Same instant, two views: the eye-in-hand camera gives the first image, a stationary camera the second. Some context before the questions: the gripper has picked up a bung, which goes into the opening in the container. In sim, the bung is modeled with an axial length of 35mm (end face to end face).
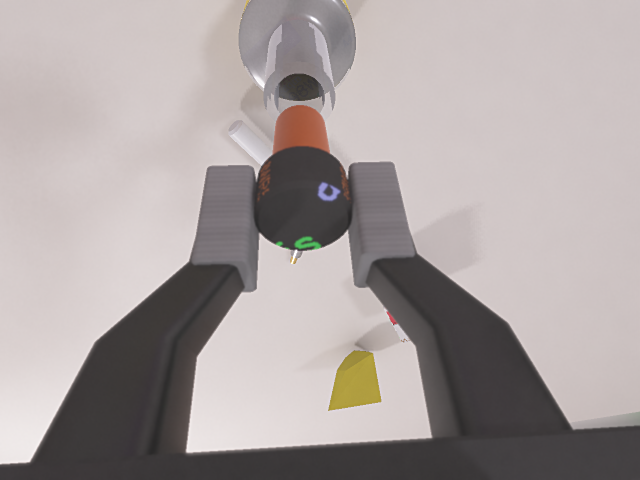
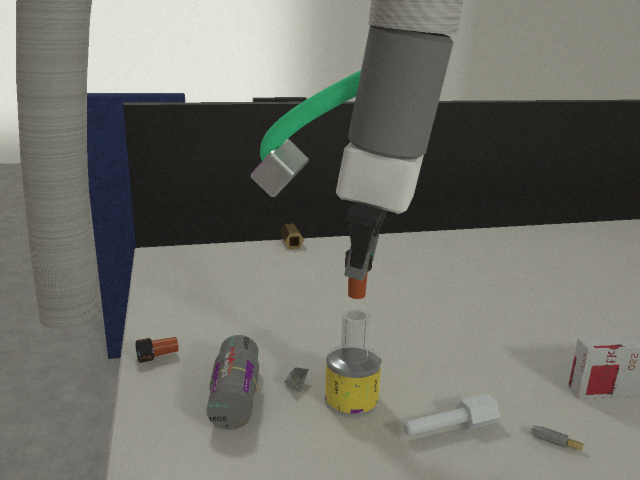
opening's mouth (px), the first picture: (299, 99)
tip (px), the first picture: (300, 128)
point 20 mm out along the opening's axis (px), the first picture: (300, 136)
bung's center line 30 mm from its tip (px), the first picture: (303, 206)
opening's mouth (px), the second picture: (356, 315)
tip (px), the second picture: (356, 295)
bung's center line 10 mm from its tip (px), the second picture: (357, 282)
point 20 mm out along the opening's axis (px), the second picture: (357, 291)
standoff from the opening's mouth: 17.2 mm
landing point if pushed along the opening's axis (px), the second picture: (355, 315)
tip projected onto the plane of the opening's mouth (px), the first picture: (299, 97)
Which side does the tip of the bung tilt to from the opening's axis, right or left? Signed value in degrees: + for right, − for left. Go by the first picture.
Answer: 0
